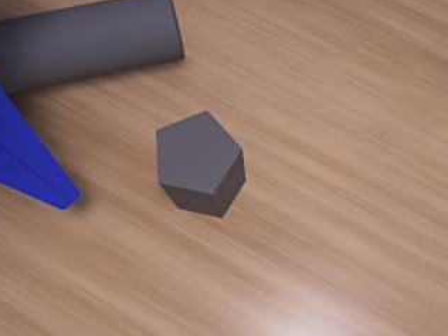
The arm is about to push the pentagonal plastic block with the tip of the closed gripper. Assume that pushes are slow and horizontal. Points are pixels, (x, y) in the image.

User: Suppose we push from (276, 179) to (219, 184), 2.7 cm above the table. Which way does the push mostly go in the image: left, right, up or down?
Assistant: left

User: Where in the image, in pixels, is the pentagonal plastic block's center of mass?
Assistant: (202, 170)

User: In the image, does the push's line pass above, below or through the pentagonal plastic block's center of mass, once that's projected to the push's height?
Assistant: Below it

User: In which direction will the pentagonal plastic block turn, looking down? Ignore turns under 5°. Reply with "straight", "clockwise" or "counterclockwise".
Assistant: clockwise
